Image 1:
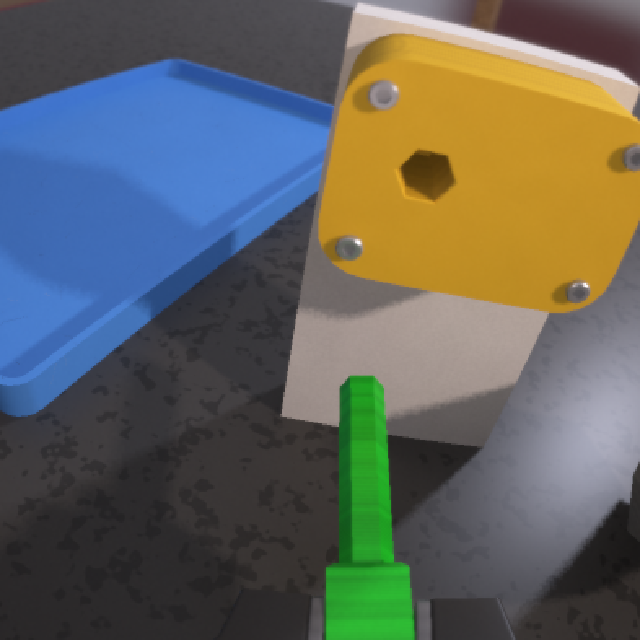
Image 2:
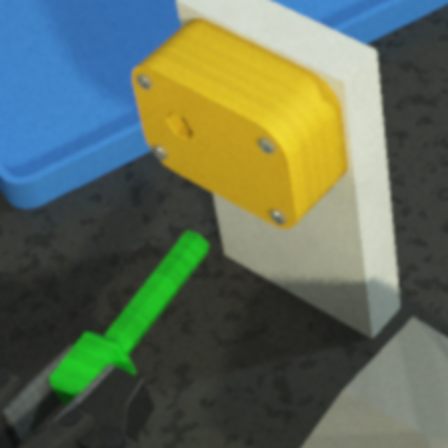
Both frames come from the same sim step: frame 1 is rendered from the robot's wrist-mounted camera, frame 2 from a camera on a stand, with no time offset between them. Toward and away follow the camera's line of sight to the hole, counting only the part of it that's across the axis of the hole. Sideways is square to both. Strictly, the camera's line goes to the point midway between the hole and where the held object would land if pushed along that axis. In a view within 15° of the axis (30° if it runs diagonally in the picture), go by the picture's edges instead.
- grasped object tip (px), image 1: [361, 386]
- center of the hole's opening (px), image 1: [426, 177]
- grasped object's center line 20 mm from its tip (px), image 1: [364, 480]
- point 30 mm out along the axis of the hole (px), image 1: [438, 299]
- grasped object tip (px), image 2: [197, 240]
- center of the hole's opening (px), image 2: [179, 126]
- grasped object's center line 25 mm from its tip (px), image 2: [141, 313]
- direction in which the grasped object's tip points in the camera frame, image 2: [0.53, -0.66, 0.54]
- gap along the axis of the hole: 1 mm
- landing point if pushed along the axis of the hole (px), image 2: [199, 239]
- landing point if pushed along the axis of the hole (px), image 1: [361, 384]

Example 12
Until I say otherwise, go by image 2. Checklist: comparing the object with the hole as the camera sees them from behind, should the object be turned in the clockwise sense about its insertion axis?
Yes

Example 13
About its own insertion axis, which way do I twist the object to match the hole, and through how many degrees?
Clockwise, through 10.3 degrees.

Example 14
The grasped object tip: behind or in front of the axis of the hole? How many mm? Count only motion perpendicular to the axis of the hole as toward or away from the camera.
36 mm behind

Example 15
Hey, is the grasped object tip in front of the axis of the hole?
no

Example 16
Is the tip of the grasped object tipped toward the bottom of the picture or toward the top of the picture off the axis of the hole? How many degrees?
7.0 degrees up
